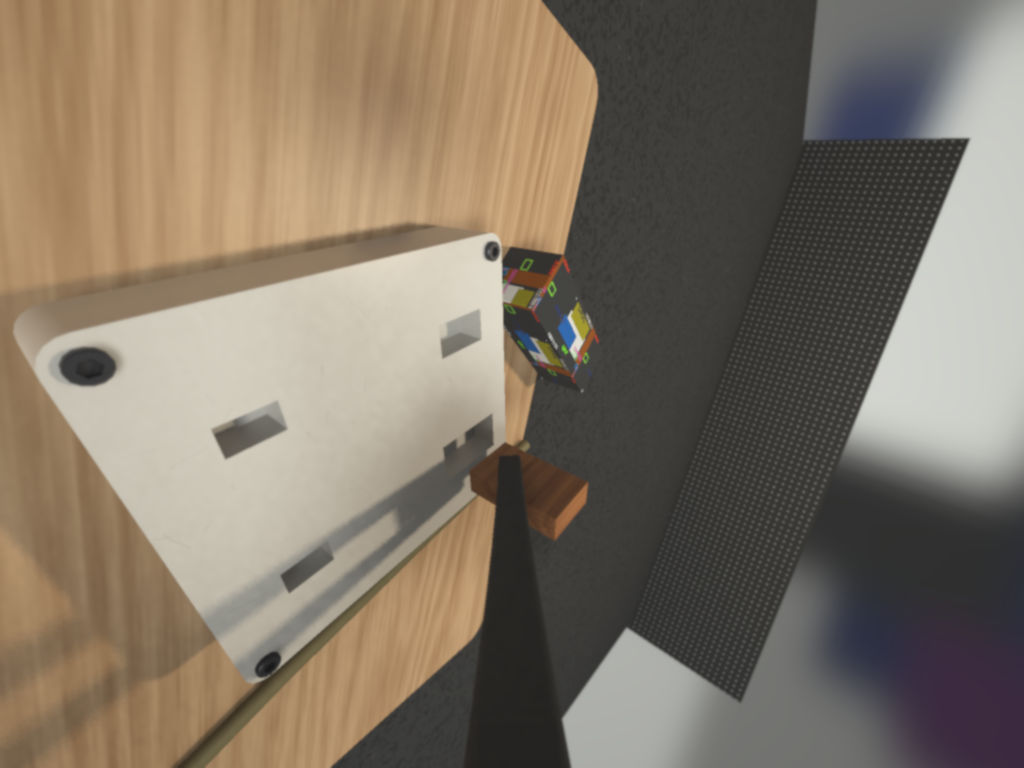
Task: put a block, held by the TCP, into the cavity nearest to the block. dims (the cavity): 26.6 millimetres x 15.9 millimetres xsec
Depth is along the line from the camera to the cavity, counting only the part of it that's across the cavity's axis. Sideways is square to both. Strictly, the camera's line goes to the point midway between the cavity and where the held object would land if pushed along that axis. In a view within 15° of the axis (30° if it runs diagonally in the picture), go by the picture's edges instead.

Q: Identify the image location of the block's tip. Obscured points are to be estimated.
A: [488, 465]
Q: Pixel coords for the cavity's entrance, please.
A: [470, 446]
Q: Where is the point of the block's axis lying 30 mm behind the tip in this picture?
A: [554, 501]
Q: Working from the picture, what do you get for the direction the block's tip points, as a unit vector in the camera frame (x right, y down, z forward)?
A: [-0.79, -0.30, 0.53]
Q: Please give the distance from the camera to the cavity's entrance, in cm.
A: 15.8 cm
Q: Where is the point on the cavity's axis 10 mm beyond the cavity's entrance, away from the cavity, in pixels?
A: [490, 456]
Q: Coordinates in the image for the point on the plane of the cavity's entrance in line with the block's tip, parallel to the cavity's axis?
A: [476, 459]
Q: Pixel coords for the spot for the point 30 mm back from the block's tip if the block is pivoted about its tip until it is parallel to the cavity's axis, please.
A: [554, 501]
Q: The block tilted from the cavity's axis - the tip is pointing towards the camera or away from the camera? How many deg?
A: 0°
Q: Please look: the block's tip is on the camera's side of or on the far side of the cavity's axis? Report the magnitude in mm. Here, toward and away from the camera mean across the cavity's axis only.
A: far side, 8 mm
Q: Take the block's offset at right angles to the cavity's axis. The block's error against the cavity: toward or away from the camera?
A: Away
